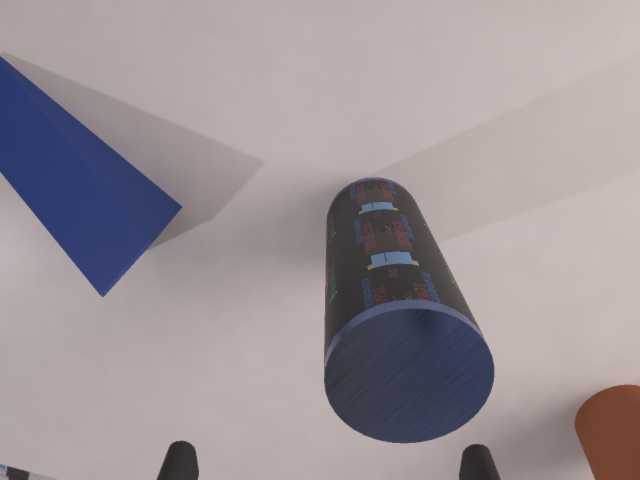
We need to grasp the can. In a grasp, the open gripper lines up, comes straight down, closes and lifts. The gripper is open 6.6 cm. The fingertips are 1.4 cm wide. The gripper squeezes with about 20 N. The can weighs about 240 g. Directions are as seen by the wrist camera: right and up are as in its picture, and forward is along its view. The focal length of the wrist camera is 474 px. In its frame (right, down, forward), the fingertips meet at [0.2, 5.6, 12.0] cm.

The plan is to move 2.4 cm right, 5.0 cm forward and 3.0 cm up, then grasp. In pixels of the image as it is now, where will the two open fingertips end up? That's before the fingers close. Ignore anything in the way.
[301, 311] and [486, 312]

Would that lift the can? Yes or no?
Yes
